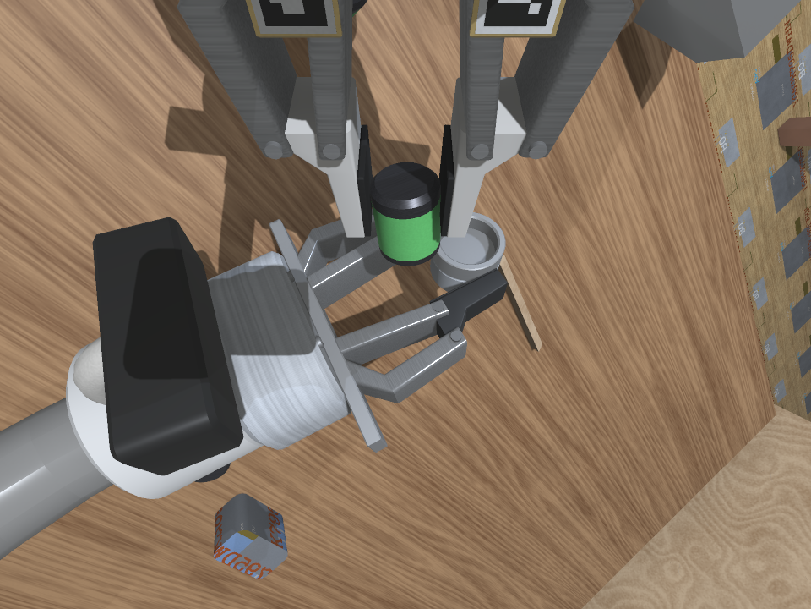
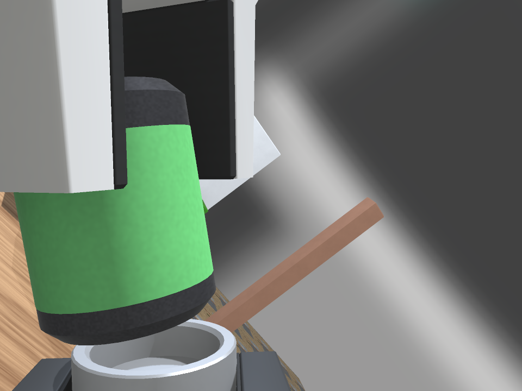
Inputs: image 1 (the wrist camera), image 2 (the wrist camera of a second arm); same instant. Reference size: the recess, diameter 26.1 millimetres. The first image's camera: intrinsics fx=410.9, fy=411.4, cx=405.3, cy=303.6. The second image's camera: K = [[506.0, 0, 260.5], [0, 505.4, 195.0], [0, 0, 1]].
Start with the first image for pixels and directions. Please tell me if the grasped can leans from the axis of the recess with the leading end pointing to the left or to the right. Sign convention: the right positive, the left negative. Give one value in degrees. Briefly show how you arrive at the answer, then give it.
Leading end at (409, 246)
30 mm back along its center line: (404, 185)
If it were straight, that would be at (410, 192)
The difference has a component of 7.3 px to the left
At about 2.94 px/mm, that's 7.3 / 2.94 = 2.5 mm
Its back end leans asin(2.5 / 30) = 5° that way, so its leading end points to the right
So: +5
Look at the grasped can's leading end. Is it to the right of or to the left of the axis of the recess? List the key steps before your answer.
Leading end at (409, 246), recess at (469, 239)
Gap along the axis ≈ 15.1 mm
Pushed straight in, it lands at (409, 267)
Its miss has a component of 55.7 px to the left
Scale that way ≈ 2.27 px/mm
Offset = 55.7 / 2.27 = 24.5 mm
So: Left
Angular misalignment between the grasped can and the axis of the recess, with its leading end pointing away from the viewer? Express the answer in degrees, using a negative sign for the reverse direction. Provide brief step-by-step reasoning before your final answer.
Leading end at (409, 246)
30 mm back along its center line: (404, 185)
If it were straight, that would be at (410, 192)
The difference has a component of 7.6 px away from the viewer
At about 2.21 px/mm, that's 7.6 / 2.21 = 3.4 mm
Its back end leans asin(3.4 / 30) = 7° that way, so its leading end points toward the viewer
So: -7
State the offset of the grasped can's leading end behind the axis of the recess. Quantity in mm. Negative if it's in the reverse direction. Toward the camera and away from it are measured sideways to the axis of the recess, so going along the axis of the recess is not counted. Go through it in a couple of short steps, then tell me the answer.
The first image: leading end at (409, 246), recess at (469, 239)
The second image: leading end at (133, 316), recess at (156, 342)
Let g be the gap along the axis, d the offset away from the first image's camera, and s the offset to the right in the first image
s ≈ -24.5 mm
In the first image it looks -7.3 mm out along the axis: 0.62 g + 0.78 d + 0.08 s = -7.3
In the second image it looks 3.8 mm out along the axis: 0.94 g + 0.23 d + 0.25 s = 3.8
Solving: g = 15.2 mm, d = -18.9 mm
So: -18.9
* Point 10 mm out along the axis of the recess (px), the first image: (472, 224)
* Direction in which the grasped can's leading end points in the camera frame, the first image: [0.07, 0.59, 0.81]
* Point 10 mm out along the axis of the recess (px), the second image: (155, 294)
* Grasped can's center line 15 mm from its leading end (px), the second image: (115, 213)
